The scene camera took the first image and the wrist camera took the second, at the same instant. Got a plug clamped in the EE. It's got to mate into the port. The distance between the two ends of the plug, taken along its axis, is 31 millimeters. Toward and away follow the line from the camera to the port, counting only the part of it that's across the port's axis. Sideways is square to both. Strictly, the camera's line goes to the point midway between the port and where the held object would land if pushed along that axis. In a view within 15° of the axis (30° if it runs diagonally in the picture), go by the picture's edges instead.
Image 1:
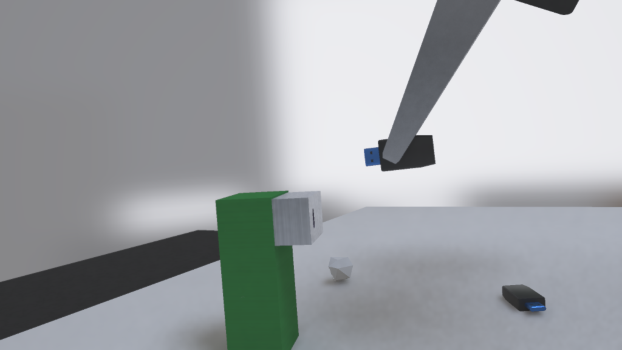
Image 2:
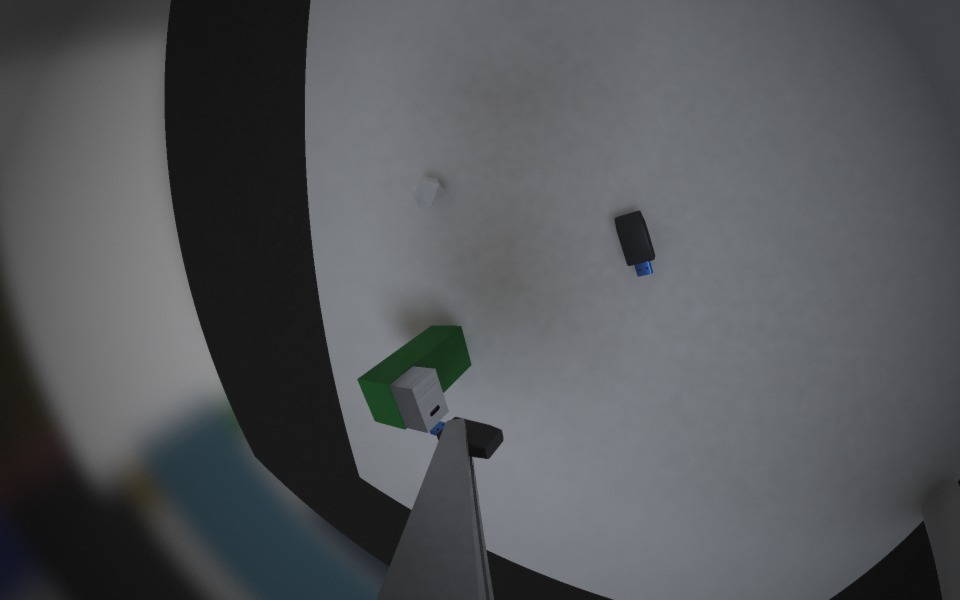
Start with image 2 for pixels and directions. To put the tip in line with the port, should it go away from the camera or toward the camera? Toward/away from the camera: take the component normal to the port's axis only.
away
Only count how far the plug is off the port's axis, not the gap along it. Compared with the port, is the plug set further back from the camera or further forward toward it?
Further forward
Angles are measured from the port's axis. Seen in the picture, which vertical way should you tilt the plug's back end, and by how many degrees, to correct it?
Up, 4°
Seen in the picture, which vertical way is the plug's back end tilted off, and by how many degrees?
Down, 4°
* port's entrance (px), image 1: [313, 218]
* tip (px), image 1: [364, 157]
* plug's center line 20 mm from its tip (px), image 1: [408, 152]
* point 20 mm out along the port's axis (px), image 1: [358, 216]
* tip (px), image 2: [435, 427]
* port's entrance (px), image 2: [435, 410]
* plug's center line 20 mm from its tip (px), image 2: [472, 438]
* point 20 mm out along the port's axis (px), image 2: [465, 416]
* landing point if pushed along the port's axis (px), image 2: [398, 418]
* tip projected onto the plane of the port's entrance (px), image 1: [315, 160]
